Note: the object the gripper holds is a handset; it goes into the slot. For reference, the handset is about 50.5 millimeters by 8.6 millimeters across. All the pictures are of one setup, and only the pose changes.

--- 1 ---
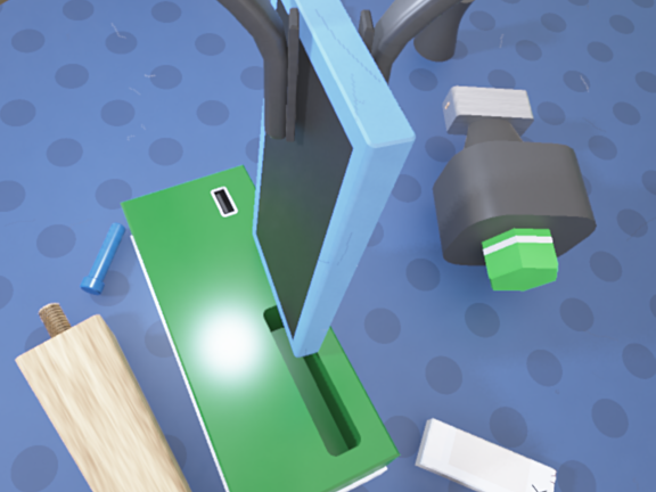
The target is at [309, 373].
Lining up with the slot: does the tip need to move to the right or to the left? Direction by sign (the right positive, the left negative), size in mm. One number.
+13
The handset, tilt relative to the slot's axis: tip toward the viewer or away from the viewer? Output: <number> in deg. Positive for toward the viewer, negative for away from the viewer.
-1
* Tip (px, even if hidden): [283, 288]

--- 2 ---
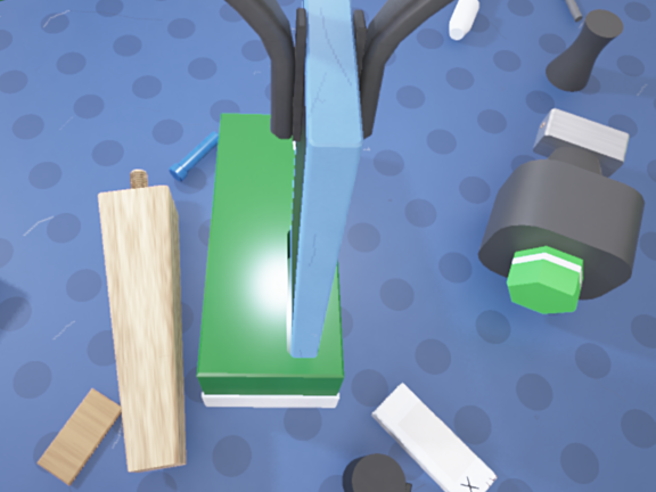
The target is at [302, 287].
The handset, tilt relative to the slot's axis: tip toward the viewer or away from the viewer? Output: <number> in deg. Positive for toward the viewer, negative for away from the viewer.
-1
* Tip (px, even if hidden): [303, 288]

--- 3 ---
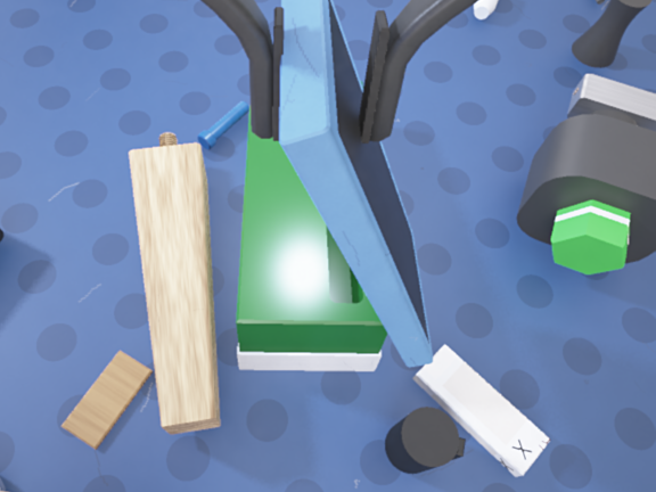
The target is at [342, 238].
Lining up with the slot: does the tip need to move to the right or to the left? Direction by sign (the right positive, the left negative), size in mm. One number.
-28
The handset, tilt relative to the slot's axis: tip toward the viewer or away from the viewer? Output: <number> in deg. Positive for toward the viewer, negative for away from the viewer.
-9
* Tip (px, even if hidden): [409, 294]

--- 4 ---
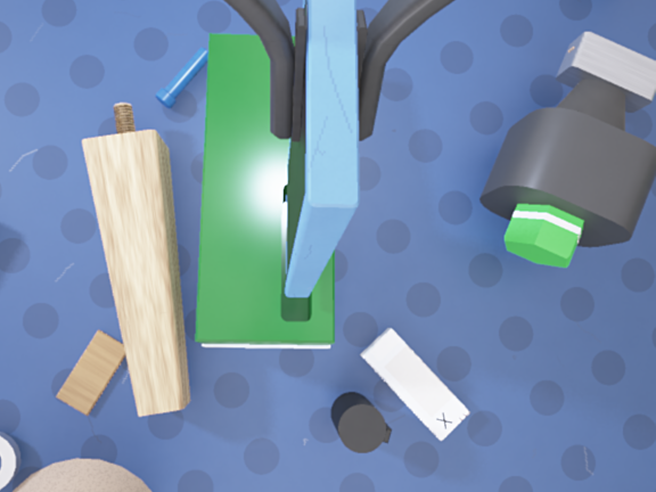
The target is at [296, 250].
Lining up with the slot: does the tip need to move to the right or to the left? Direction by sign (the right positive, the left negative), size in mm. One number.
0
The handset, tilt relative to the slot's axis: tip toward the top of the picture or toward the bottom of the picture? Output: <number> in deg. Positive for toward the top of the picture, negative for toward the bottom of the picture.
-1
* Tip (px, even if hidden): [298, 228]

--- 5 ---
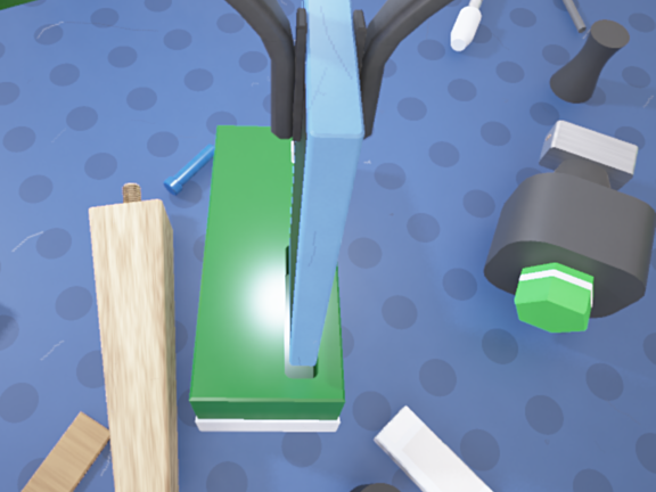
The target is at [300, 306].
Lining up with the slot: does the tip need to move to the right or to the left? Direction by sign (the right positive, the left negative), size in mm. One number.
0
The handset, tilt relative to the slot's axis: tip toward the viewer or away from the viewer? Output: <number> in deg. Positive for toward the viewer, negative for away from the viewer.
0
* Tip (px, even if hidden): [301, 296]

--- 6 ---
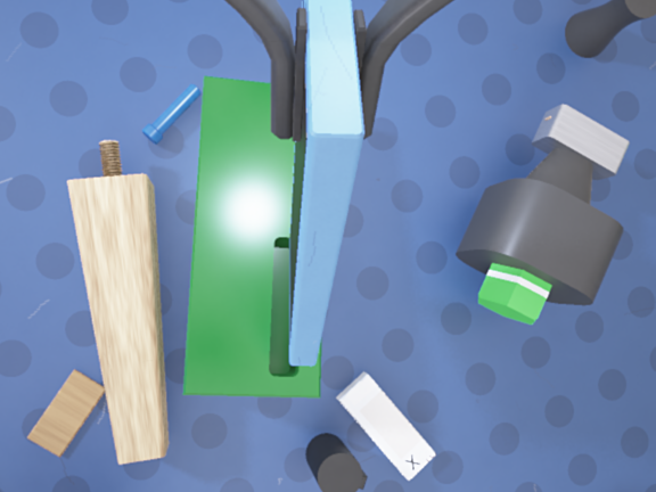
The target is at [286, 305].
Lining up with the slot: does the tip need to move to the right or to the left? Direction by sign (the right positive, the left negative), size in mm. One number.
-3
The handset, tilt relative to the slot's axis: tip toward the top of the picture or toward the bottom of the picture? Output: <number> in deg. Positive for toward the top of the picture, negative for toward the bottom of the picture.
-22
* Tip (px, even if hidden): [301, 296]
